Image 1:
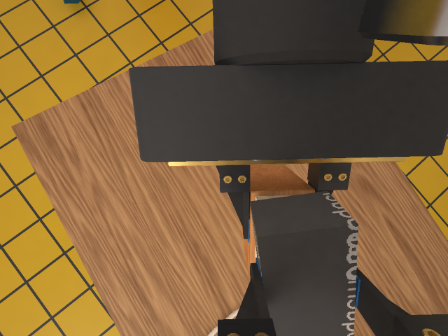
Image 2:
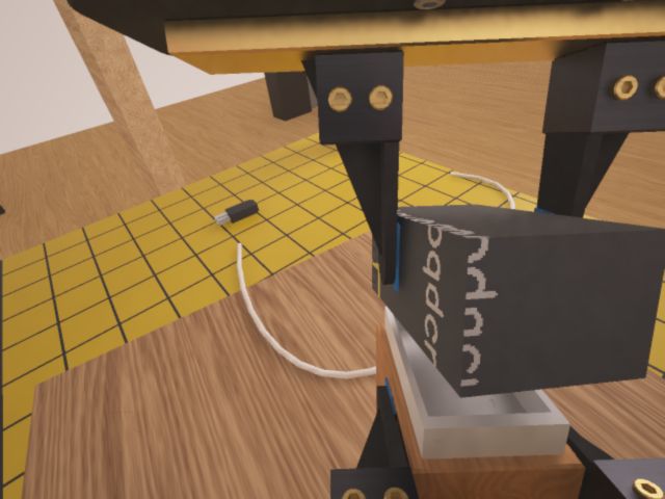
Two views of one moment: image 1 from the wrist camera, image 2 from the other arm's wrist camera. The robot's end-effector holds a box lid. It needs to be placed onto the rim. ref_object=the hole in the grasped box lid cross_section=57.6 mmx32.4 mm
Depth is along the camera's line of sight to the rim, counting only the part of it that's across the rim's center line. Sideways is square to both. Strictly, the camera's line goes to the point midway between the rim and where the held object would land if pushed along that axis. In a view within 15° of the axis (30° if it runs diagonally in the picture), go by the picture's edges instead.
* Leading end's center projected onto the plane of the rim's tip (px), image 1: (284, 235)
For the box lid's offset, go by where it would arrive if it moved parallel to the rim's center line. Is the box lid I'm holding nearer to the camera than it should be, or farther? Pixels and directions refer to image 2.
It's nearer than it should be.
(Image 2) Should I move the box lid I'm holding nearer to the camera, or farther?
I should move it farther.
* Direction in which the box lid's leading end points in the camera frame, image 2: [0.02, 0.98, 0.20]
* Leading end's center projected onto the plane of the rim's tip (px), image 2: (463, 365)
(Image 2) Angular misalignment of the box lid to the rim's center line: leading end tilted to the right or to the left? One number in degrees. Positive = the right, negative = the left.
2
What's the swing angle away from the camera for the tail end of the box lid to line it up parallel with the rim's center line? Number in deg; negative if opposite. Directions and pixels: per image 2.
-7
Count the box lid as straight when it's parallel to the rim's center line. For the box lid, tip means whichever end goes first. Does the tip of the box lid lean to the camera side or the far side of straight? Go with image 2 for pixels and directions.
It leans to the camera side, by 7°.
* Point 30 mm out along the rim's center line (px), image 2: (461, 252)
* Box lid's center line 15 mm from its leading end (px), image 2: (471, 264)
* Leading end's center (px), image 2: (467, 320)
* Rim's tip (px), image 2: (453, 349)
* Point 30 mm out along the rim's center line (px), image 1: (301, 284)
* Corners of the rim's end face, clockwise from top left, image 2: (385, 306), (470, 303), (570, 423), (423, 428)
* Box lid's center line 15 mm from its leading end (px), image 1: (300, 271)
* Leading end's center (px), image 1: (291, 249)
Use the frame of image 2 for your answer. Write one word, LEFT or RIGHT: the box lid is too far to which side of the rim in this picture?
RIGHT
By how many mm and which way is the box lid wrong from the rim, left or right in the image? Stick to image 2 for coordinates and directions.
3.1 mm right
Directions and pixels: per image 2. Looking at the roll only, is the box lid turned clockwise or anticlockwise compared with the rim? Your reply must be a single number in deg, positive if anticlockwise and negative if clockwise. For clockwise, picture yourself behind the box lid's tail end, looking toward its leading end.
8
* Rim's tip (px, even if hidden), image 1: (284, 247)
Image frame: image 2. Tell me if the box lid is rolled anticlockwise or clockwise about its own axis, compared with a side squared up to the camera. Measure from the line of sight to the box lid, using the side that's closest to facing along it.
Anticlockwise
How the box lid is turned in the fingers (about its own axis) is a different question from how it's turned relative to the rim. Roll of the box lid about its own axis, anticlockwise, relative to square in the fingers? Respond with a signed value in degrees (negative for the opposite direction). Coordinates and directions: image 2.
8
